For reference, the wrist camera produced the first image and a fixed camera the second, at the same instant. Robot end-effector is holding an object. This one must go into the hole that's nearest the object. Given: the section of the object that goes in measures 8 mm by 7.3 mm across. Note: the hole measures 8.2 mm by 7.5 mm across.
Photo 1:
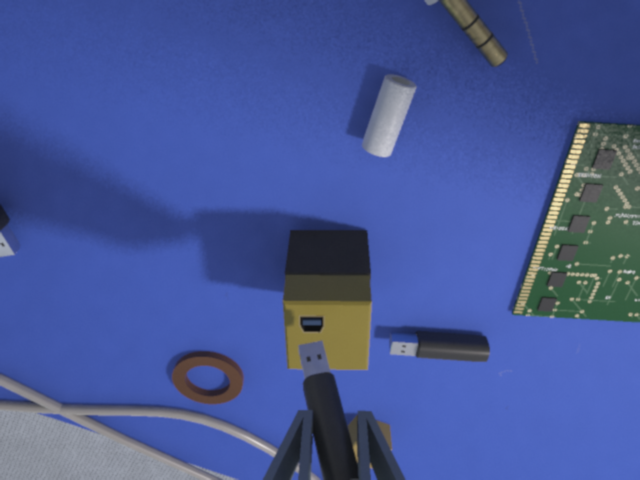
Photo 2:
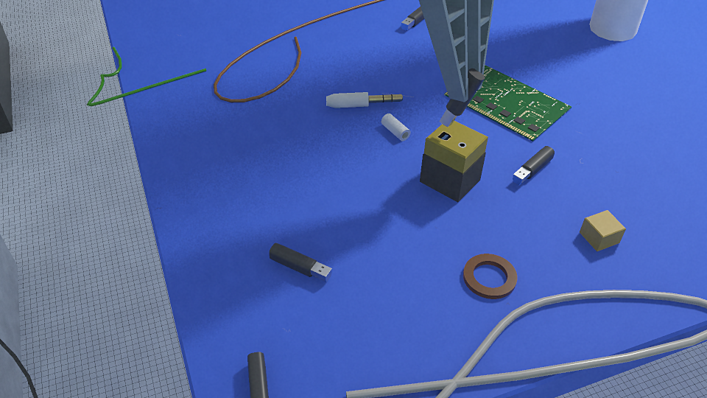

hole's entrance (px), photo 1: [311, 324]
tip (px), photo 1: [310, 347]
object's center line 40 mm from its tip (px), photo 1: [340, 471]
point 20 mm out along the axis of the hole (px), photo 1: [309, 368]
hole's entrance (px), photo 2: [444, 136]
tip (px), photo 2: [445, 122]
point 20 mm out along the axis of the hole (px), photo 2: [448, 114]
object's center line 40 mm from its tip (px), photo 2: [473, 79]
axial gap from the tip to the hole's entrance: 12 mm
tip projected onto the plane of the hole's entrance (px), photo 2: [443, 135]
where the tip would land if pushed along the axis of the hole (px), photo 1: [311, 322]
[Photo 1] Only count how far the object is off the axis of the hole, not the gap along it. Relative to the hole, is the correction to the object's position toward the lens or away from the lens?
Away from the lens
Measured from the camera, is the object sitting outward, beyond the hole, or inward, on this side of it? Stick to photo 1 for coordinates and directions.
Inward
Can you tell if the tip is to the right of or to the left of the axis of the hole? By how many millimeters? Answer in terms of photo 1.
0 mm
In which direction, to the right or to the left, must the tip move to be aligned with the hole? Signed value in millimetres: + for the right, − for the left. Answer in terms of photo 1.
0
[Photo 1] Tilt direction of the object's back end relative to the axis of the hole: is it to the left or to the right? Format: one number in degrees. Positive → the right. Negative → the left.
15
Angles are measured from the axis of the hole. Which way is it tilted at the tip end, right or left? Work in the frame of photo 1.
left
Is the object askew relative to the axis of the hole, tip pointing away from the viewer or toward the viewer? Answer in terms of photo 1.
toward
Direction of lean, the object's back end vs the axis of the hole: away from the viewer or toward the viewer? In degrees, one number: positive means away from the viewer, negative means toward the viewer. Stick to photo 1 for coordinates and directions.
15
